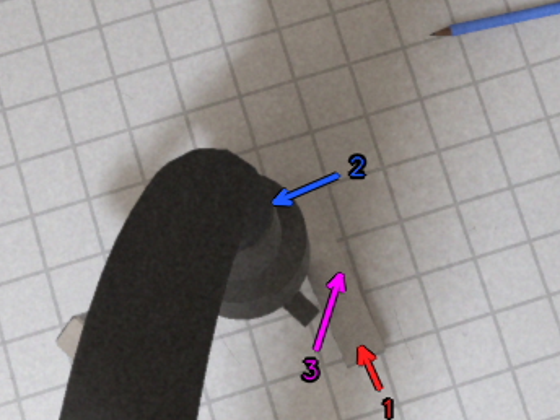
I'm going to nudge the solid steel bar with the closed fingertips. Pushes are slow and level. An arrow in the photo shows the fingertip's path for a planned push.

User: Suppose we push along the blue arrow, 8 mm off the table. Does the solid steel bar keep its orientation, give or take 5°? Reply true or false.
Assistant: false
